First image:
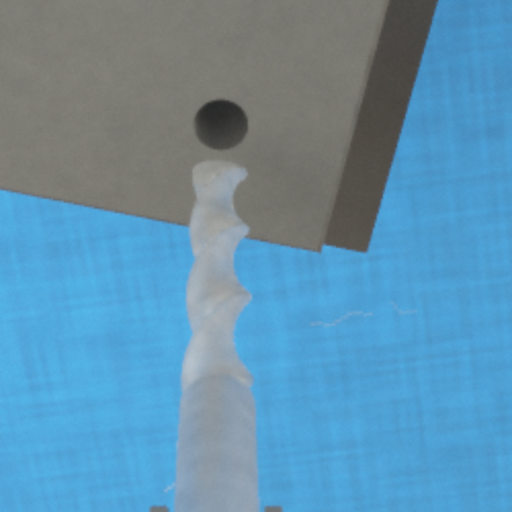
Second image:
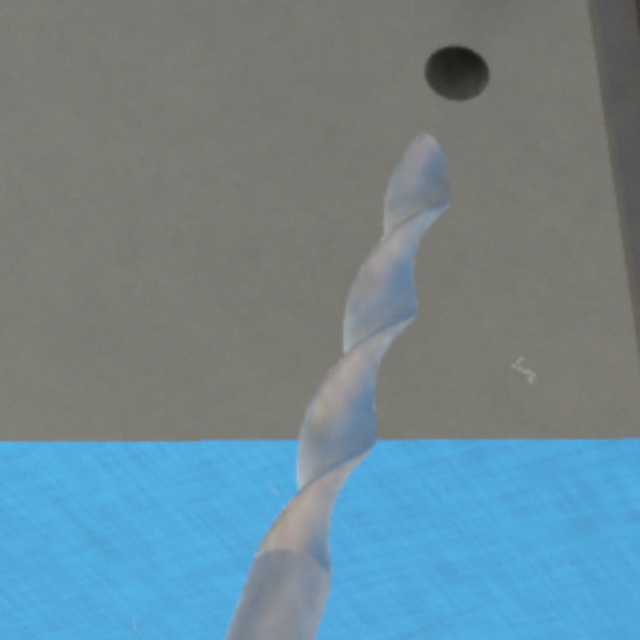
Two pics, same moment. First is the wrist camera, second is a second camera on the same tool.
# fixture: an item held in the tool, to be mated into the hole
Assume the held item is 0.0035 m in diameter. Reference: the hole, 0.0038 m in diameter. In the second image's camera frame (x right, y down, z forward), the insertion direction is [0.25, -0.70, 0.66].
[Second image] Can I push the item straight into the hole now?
Yes. It's lined up and straight, so guide it straight in.
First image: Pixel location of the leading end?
(220, 171)
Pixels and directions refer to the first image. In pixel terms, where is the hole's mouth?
(220, 124)
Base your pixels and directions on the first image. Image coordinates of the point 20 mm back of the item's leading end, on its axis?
(218, 317)
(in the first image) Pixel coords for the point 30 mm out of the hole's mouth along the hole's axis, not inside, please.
(213, 349)
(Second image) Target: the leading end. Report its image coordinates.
(431, 158)
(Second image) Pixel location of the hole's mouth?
(456, 73)
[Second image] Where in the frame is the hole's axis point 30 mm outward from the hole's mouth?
(349, 457)
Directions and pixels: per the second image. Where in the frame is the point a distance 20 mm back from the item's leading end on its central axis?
(341, 424)
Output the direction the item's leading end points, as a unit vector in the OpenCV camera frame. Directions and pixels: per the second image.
[0.28, -0.70, 0.65]
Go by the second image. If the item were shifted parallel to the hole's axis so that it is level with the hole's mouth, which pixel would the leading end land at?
(455, 73)
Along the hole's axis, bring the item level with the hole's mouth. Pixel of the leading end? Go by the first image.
(221, 124)
